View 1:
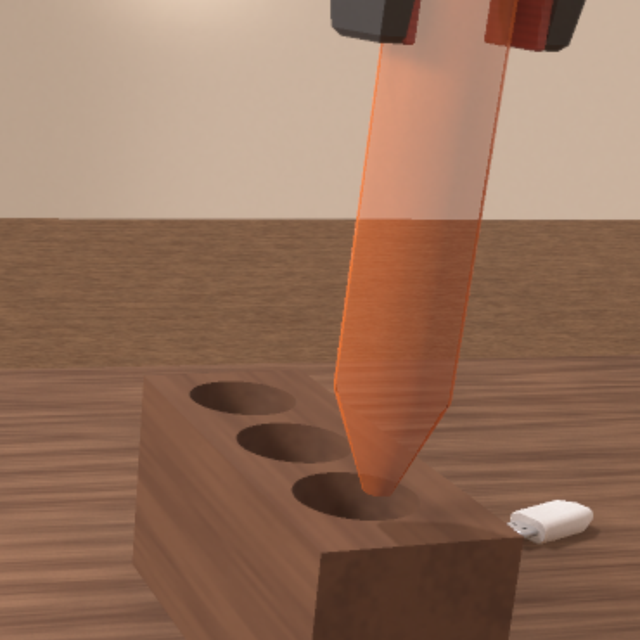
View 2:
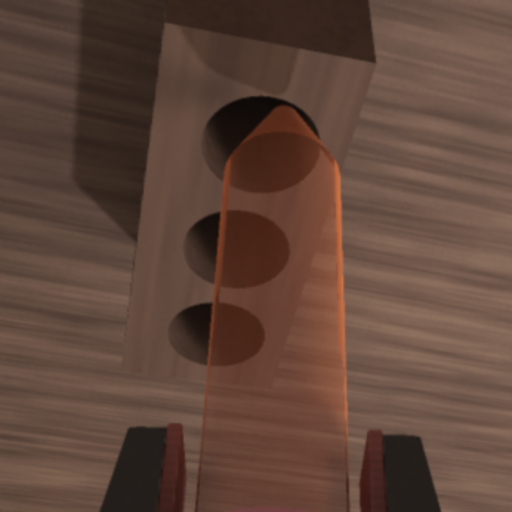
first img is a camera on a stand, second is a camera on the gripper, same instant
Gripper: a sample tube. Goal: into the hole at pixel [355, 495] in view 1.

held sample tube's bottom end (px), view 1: x=377, y=491
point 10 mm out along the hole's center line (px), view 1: x=360, y=450
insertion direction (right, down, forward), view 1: [-0.05, 0.95, 0.31]
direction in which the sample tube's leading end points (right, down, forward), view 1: [-0.09, 0.95, 0.31]
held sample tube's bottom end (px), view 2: x=283, y=117
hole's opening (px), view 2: x=261, y=146
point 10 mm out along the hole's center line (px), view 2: x=261, y=176
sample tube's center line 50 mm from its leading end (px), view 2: x=278, y=289
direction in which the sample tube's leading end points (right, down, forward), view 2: [0.00, -0.78, 0.62]
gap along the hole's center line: 6.3 mm
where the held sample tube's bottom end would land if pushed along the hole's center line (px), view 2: x=283, y=98
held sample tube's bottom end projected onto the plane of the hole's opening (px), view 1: x=373, y=521
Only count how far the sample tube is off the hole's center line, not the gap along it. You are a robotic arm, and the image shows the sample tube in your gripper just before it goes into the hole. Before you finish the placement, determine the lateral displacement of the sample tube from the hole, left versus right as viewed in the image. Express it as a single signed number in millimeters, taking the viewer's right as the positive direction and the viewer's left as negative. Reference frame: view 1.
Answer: +4.2 mm
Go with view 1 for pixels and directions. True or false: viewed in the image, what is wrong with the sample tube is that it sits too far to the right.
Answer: True
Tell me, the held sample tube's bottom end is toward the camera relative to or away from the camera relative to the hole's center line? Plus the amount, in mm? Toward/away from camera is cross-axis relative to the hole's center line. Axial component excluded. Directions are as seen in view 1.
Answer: toward, 12.6 mm
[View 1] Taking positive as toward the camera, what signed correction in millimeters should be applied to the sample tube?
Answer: -12.6 mm
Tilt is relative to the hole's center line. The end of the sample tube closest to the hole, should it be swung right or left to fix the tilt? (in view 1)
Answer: It should be swung right.
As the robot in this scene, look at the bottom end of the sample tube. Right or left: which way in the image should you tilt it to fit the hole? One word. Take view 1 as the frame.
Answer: right
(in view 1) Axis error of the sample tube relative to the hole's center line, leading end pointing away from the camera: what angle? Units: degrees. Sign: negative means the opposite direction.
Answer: -1
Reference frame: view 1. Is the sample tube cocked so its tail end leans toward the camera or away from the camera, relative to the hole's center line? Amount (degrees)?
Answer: away, 1 degree
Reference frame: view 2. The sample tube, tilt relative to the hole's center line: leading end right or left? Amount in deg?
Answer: right, 2 degrees
